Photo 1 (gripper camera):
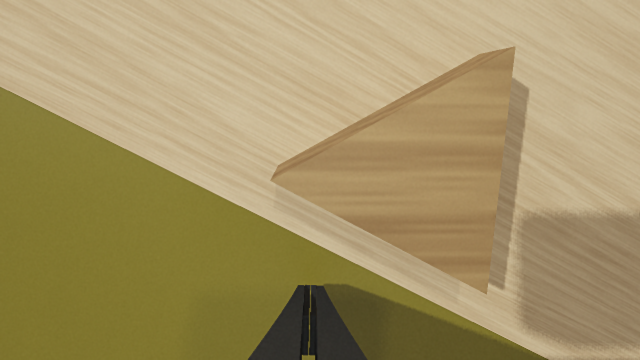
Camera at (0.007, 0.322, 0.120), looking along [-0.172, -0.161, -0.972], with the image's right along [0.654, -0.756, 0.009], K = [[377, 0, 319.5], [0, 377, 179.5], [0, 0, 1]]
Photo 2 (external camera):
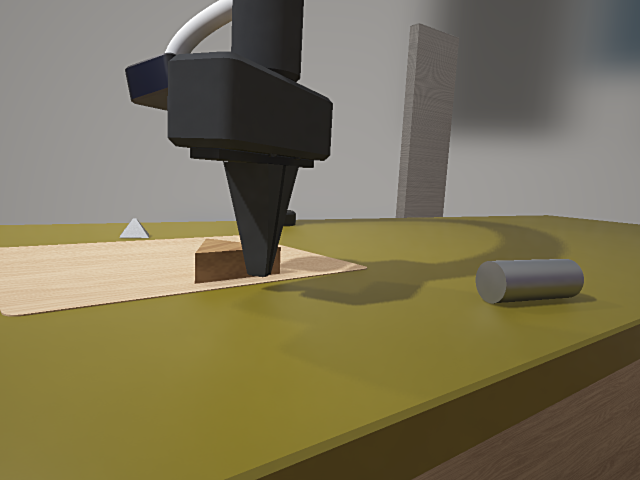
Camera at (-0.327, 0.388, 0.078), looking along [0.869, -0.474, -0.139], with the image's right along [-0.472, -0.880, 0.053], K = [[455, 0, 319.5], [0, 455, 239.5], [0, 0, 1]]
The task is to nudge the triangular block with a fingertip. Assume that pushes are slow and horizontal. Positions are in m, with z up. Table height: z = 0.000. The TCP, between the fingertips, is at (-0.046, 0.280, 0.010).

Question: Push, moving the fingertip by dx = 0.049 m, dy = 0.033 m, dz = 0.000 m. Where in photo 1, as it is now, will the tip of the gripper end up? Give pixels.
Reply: (332, 120)

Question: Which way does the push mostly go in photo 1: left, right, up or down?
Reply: up

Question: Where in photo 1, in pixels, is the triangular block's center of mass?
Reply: (413, 172)

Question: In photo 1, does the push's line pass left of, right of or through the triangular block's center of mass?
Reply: Left of it

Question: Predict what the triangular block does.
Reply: It slides, and turns clockwise by about 45° (seen from above).
